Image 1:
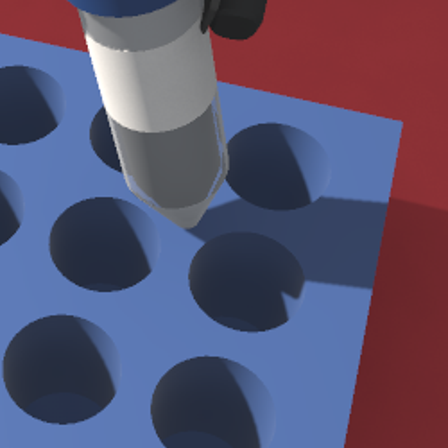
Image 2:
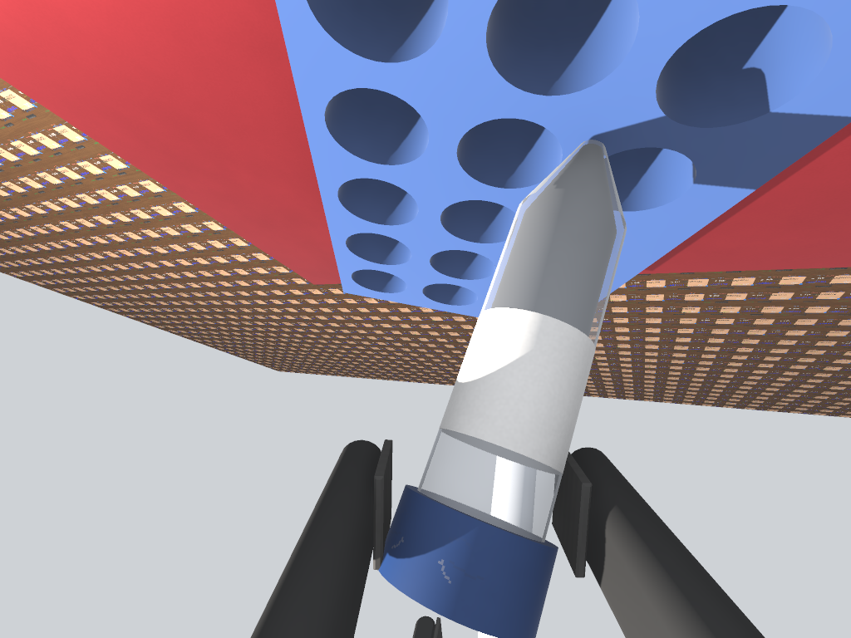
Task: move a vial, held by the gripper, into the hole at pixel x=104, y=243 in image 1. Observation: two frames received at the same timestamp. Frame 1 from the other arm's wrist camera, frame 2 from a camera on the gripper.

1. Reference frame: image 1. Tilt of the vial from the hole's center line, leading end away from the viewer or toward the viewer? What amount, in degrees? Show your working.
If it were straight, the vial would be seen about 33° from end-on
It's seen about 35° from end-on
Its back end leans 35 - 33 = 2° away from the viewer, so its leading end points toward the viewer
Final answer: toward, 2°

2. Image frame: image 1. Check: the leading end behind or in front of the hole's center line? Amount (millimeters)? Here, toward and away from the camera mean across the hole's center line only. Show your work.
Image 1: leading end at (187, 218), hole at (104, 243)
Image 2: leading end at (592, 149), hole at (508, 157)
Let g be the gap along the axis, d the offset away from image 1's camera, and s the offset to the right in image 1
s ≈ 20.7 mm
In image 1 it looks 7.3 mm out along the axis: 0.52 g + 0.85 d - 0.06 s = 7.3
In image 2 it looks -3.3 mm out along the axis: 0.78 g - 0.63 d = -3.3
Solving: g = 2.6 mm, d = 8.5 mm
Final answer: behind, 8.5 mm

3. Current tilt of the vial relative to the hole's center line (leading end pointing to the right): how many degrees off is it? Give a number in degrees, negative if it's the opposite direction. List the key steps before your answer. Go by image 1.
Leading end at (187, 218)
50 mm back along its center line: (160, 94)
If it were straight, that would be at (204, 98)
The difference has a component of 44.0 px to the left
At about 4.49 px/mm, that's 44.0 / 4.49 = 9.8 mm
Its back end leans asin(9.8 / 50) = 11° that way, so its leading end points to the right
Final answer: 11
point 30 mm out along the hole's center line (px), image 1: (106, 177)
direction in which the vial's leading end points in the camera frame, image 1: [0.26, 0.60, 0.76]
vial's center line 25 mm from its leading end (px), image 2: (566, 231)
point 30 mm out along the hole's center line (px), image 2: (496, 252)
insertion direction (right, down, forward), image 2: [0.16, -0.94, 0.31]
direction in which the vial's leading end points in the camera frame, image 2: [0.35, -0.89, 0.29]
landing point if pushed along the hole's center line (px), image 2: (592, 141)
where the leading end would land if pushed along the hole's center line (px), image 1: (186, 223)

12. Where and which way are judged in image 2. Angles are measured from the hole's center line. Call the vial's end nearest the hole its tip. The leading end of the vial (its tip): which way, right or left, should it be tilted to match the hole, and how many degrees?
Left, 11°
